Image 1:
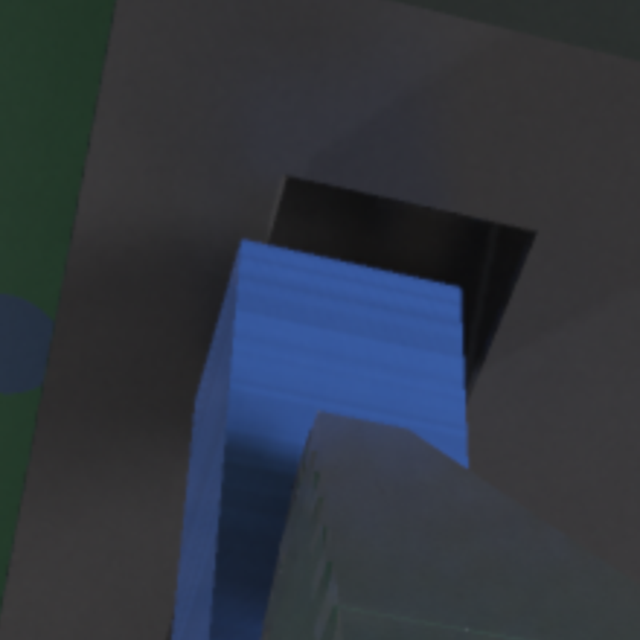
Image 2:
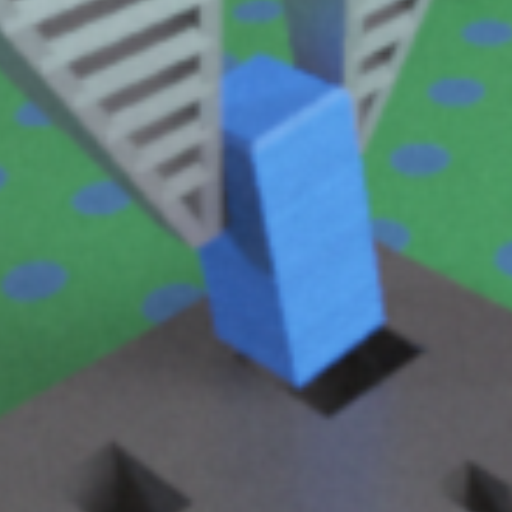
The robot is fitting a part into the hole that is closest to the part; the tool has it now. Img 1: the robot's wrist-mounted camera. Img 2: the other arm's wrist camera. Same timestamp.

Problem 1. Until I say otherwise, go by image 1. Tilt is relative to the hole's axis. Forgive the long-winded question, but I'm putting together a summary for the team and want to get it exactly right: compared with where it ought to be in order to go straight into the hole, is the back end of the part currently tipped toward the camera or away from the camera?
Away
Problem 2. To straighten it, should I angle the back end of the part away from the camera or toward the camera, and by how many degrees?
Toward the camera, 5 degrees
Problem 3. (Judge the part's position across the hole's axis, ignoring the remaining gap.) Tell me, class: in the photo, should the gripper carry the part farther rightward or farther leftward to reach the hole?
It should carry it farther rightward.
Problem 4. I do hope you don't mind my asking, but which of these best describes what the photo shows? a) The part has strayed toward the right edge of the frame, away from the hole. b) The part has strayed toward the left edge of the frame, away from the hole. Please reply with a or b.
b
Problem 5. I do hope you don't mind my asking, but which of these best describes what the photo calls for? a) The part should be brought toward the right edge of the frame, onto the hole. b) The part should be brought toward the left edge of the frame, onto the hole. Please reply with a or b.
a
